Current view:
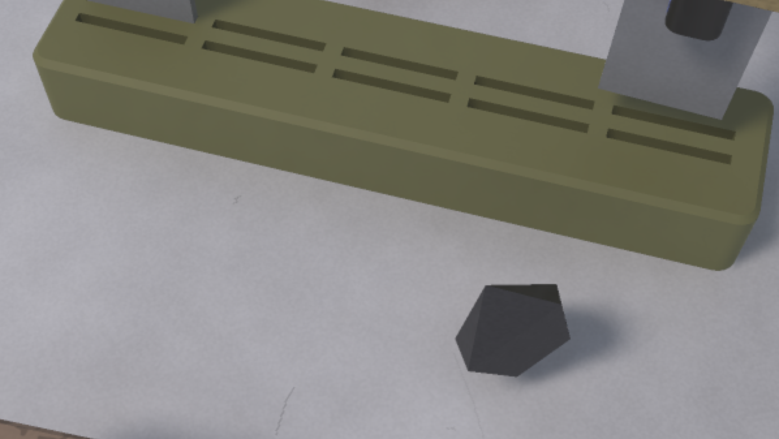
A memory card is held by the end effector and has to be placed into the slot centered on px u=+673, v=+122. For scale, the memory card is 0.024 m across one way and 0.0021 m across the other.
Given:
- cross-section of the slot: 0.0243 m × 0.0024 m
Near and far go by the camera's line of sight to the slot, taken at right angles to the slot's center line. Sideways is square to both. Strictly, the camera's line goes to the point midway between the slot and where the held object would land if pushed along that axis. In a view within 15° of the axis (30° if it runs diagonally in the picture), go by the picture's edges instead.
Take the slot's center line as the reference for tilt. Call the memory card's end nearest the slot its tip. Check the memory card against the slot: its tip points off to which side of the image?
Left
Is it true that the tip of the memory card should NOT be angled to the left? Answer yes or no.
yes
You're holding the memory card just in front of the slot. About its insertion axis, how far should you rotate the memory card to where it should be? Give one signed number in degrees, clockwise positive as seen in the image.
-2°
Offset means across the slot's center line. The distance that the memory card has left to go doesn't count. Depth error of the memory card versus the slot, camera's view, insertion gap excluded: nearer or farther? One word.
nearer
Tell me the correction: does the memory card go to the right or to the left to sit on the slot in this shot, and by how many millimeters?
To the right, 3.8 millimeters
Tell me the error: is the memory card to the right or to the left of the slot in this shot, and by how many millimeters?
To the left, 3.8 millimeters
